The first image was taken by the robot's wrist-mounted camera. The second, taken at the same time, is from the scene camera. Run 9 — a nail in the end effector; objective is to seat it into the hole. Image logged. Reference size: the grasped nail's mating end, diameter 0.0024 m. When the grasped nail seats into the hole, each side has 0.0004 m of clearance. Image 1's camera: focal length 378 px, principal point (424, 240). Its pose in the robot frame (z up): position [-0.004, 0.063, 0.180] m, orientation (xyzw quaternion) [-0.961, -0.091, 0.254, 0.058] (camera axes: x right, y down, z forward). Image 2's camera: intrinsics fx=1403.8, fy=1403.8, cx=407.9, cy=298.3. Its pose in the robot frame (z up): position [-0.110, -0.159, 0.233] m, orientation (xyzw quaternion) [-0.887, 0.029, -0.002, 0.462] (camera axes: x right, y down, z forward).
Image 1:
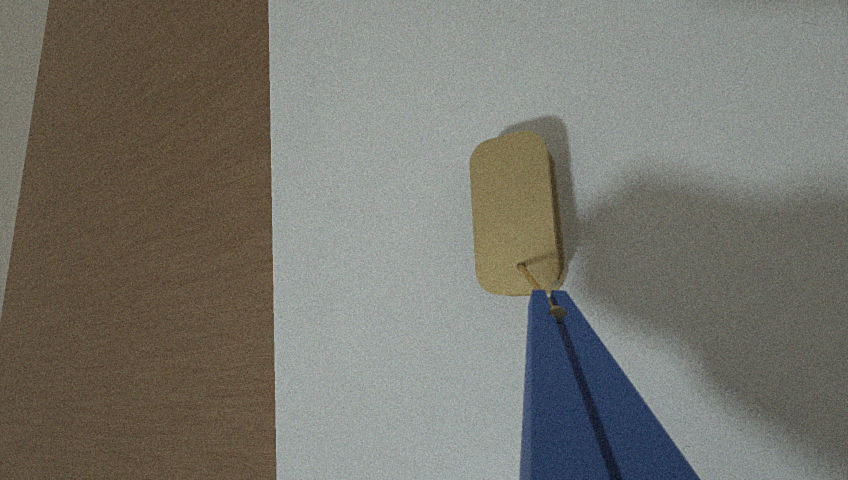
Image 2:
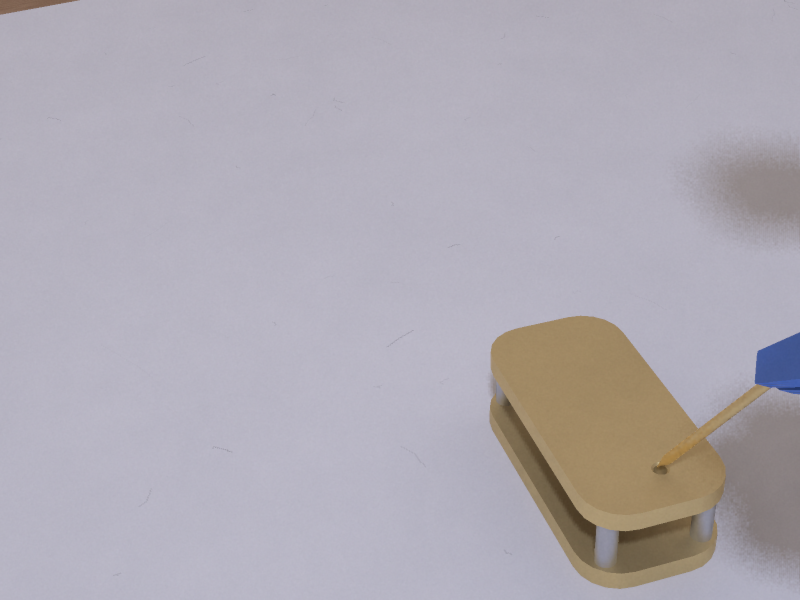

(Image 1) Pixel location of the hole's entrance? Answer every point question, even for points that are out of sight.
(521, 266)

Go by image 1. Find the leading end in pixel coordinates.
(520, 265)

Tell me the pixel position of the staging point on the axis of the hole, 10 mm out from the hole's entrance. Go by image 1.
(515, 263)

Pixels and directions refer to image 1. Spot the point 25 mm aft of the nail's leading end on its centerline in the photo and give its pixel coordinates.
(534, 285)

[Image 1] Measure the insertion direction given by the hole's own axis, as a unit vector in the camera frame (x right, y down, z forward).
[0.48, 0.16, 0.86]

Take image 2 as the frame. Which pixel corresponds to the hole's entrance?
(660, 468)

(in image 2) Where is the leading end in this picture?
(657, 467)

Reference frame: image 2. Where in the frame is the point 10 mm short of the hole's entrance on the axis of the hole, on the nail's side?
(664, 433)

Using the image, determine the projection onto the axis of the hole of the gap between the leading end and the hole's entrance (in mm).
0

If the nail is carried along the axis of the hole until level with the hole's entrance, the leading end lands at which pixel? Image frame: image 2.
(657, 467)

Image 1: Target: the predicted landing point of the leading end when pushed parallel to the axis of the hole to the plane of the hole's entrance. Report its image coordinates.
(520, 265)

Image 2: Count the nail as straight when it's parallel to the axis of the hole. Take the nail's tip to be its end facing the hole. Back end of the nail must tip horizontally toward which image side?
Left

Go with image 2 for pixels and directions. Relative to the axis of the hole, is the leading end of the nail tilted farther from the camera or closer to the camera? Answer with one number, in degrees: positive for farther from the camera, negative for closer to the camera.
10

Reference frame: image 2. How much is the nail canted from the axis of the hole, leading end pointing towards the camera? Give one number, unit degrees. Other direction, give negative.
-10

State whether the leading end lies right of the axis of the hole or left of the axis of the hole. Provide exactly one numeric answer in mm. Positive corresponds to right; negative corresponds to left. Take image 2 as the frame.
-1
